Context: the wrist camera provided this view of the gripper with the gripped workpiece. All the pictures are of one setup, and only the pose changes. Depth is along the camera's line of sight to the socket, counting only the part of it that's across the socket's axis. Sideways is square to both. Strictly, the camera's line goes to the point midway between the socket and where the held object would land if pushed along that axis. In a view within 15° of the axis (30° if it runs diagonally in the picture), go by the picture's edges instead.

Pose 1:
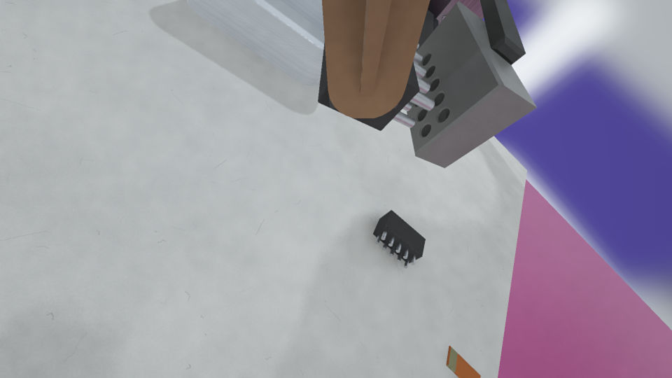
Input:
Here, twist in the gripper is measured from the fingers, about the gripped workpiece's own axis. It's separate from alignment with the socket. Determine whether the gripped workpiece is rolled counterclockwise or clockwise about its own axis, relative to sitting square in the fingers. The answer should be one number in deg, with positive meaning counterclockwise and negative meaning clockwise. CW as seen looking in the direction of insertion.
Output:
0

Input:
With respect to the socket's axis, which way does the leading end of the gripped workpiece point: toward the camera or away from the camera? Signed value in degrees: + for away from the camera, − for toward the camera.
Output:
-1

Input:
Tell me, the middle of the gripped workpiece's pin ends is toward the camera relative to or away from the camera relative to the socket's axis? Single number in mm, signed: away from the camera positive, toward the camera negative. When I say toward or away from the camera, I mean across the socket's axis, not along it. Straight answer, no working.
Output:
-5.1
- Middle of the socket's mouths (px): (425, 92)
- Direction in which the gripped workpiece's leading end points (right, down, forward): [0.88, 0.28, 0.38]

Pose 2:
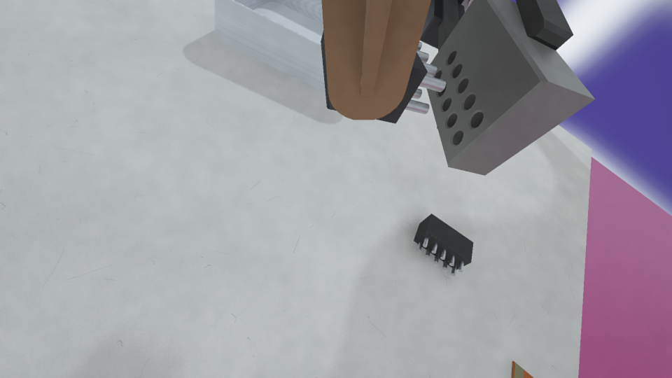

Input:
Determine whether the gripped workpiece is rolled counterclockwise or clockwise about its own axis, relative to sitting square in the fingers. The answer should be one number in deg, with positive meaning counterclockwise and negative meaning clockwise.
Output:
+6

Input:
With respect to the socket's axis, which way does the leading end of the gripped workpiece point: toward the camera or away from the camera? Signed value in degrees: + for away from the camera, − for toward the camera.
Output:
+3

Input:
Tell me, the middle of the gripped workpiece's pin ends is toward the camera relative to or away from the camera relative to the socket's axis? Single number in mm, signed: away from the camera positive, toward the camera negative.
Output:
+4.9
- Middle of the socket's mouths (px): (453, 95)
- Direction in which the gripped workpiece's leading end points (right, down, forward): [0.95, 0.12, 0.29]

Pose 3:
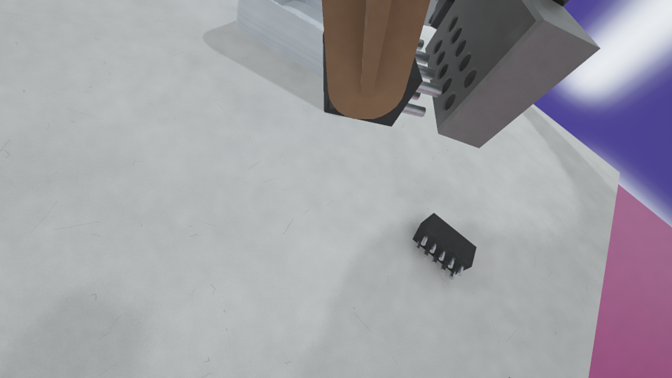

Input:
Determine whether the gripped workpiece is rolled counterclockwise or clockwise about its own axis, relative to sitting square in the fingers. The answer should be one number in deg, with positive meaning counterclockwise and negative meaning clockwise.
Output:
0

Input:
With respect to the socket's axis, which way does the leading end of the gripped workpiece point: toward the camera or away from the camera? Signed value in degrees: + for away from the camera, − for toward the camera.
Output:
+8

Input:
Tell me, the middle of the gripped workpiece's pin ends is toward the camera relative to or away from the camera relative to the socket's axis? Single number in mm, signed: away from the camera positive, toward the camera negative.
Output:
+2.8
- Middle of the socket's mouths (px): (450, 59)
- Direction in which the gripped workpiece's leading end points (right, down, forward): [0.95, 0.13, 0.27]

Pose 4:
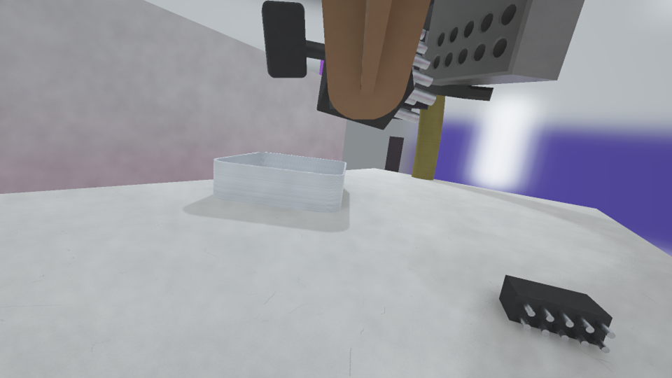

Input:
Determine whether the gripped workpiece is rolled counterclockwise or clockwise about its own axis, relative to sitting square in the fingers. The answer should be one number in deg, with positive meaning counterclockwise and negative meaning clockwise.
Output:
-5
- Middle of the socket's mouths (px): (464, 42)
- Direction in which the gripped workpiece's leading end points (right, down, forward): [0.95, 0.21, 0.24]

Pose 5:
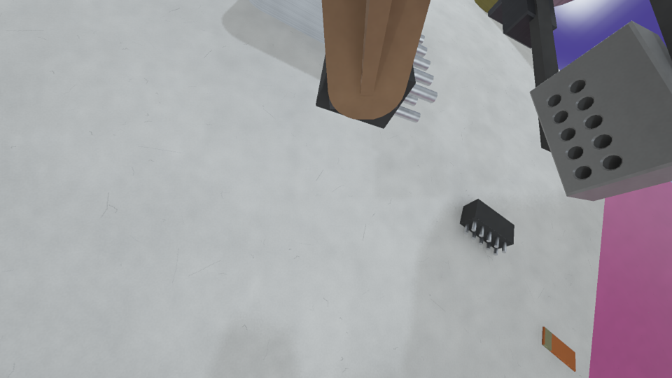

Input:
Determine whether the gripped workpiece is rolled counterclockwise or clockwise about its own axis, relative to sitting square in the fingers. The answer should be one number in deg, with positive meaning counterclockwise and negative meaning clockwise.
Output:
0

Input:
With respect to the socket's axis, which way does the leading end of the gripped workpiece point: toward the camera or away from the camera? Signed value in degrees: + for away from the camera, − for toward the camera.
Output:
-6

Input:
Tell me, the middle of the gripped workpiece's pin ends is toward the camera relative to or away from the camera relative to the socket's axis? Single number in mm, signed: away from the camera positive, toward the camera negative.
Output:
+13.1
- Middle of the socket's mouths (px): (579, 128)
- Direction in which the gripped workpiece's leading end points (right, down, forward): [0.94, 0.24, 0.23]
